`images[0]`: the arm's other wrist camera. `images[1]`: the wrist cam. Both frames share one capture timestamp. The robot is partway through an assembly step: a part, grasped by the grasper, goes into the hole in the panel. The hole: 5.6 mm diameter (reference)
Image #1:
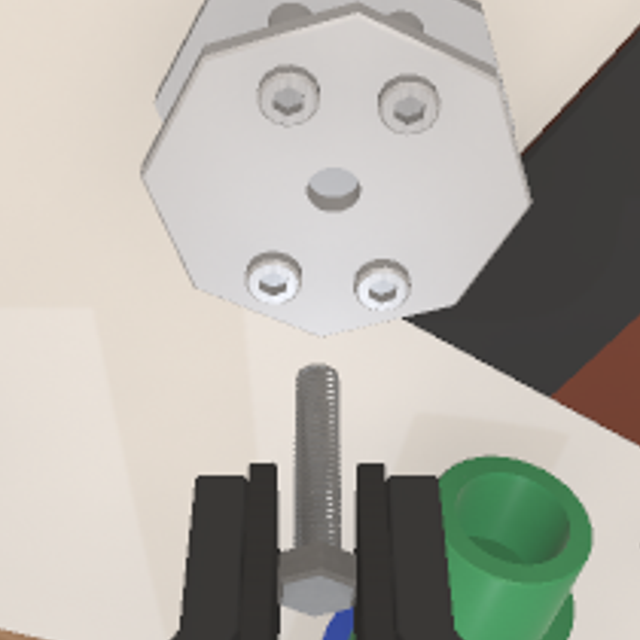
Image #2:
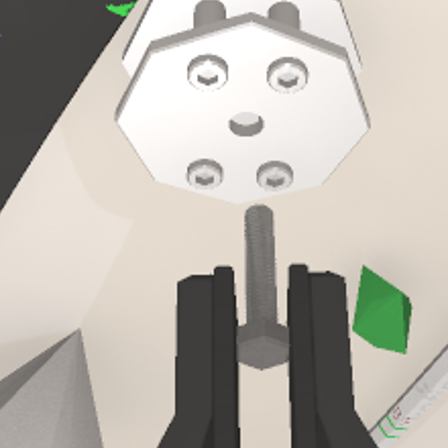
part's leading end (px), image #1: (317, 377)
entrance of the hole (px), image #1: (333, 190)
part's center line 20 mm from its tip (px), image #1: (317, 561)
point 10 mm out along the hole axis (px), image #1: (334, 250)
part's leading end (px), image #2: (258, 213)
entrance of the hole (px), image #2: (246, 124)
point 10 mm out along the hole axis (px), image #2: (247, 171)
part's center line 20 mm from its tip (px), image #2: (262, 332)
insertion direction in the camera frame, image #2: [-0.03, -0.86, 0.50]
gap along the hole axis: 22 mm
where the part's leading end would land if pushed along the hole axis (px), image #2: (255, 101)
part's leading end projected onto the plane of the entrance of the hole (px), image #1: (318, 229)
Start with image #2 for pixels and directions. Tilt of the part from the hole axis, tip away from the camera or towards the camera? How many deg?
away, 5 degrees
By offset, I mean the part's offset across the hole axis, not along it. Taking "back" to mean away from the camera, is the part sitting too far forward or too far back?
too far forward
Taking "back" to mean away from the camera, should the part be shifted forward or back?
back
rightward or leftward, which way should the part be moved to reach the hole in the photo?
leftward
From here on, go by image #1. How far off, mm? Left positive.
2 mm
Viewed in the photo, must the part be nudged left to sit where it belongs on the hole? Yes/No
No
